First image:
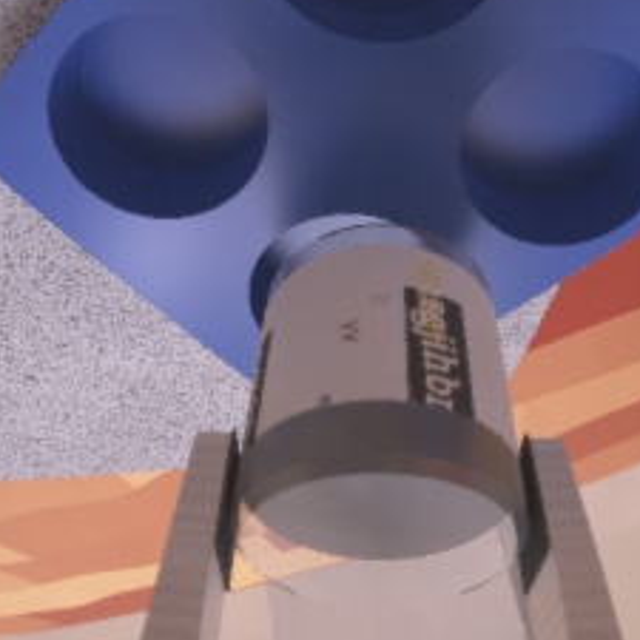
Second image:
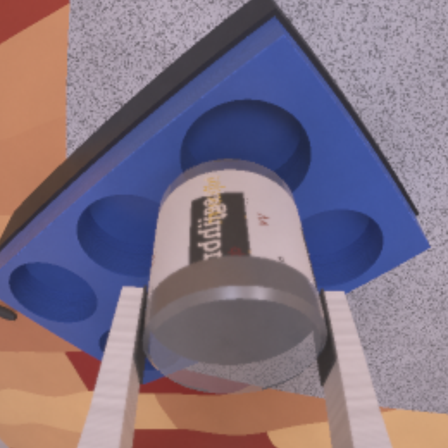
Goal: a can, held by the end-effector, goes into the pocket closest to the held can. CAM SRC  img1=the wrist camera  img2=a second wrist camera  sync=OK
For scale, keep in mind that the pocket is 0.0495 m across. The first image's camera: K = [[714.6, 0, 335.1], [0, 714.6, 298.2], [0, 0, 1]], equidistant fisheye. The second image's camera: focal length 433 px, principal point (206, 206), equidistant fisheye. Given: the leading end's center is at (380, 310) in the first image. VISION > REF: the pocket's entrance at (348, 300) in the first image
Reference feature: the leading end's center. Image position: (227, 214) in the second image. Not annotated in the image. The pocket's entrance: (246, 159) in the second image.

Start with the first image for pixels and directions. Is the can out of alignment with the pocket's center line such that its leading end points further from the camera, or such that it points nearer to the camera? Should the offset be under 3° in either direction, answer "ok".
ok
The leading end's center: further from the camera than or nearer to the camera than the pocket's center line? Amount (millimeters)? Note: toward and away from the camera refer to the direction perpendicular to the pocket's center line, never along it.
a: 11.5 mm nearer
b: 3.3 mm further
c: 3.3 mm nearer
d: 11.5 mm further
a
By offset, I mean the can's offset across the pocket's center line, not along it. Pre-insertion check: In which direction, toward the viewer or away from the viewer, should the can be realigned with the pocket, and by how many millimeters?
Away from the viewer, 11.5 mm
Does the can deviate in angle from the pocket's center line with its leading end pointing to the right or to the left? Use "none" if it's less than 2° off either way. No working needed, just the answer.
none
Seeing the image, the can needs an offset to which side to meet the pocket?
The left
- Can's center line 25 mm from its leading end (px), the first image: (380, 397)
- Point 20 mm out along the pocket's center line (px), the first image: (347, 356)
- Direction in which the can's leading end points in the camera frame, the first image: [0.05, -0.65, 0.76]
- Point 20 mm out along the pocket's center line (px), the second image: (249, 191)
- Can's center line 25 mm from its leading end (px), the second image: (230, 263)
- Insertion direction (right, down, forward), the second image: [0.02, -0.63, 0.78]
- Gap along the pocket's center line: 18.1 mm
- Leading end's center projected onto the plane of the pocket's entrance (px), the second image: (226, 184)
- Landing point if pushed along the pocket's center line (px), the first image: (378, 261)
